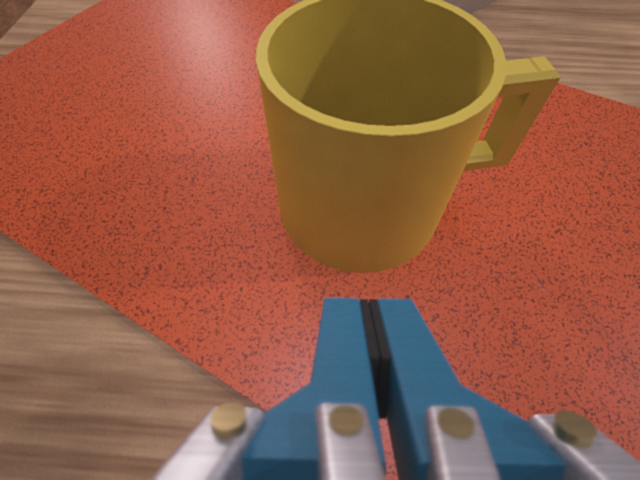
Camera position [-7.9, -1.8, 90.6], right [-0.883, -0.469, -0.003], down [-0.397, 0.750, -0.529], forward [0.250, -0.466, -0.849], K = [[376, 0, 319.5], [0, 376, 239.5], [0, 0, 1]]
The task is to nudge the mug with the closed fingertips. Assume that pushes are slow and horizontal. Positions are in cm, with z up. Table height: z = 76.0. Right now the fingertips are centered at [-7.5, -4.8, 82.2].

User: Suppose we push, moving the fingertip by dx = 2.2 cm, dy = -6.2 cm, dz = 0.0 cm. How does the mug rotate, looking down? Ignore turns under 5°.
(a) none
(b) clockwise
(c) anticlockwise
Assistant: a

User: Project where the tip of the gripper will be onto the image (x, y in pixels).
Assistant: [382, 131]
